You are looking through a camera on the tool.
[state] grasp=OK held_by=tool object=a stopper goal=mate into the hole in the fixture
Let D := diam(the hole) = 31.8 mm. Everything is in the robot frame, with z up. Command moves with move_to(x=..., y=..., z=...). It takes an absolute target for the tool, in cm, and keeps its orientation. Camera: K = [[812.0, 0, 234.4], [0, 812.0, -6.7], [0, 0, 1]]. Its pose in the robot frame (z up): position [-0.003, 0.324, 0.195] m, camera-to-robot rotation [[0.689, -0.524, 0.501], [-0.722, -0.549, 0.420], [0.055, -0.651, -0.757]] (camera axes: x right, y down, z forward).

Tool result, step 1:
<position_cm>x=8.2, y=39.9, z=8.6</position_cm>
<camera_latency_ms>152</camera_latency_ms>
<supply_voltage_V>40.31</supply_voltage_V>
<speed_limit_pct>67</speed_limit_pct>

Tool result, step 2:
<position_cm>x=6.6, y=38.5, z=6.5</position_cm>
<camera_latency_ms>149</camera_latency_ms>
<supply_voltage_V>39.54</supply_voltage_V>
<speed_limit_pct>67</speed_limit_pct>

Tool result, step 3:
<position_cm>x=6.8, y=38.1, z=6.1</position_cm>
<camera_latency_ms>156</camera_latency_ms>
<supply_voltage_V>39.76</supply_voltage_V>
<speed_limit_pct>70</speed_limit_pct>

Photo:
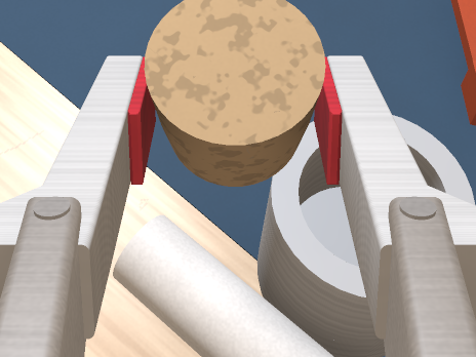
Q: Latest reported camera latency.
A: 156 ms
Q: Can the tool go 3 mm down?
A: move_to(x=6.8, y=38.1, z=5.8)
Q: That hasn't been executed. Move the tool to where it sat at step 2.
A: move_to(x=6.6, y=38.5, z=6.5)
